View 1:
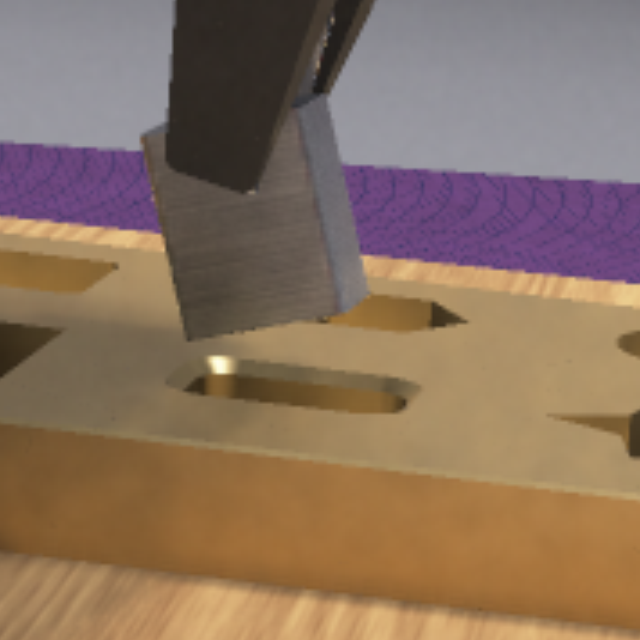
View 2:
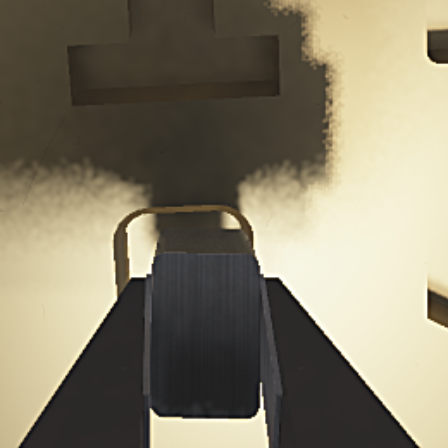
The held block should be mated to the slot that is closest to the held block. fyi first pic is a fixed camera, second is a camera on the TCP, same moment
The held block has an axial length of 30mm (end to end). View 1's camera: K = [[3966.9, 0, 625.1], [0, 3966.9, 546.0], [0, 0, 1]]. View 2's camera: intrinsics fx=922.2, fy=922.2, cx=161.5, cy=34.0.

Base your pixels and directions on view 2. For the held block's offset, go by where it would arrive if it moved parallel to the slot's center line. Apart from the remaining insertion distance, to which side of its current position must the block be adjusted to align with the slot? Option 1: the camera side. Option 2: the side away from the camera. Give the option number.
2
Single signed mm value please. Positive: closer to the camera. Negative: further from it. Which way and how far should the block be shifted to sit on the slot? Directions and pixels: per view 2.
-3.7
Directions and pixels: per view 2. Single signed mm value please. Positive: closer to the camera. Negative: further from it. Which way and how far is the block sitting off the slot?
3.7
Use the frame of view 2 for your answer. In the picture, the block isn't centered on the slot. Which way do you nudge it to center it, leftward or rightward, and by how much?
Leftward, 3.1 mm
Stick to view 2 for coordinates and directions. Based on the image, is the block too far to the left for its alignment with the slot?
No
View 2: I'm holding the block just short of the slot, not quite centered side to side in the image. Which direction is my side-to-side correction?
Leftward.
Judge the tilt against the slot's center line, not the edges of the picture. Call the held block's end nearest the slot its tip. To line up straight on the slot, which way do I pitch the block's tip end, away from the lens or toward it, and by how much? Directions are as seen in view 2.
Toward the lens, 17.1°
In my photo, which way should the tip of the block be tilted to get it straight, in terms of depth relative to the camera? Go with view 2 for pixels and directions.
Toward the camera
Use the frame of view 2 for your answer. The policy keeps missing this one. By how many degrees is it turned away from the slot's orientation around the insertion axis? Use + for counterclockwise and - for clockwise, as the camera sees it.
-3.2°
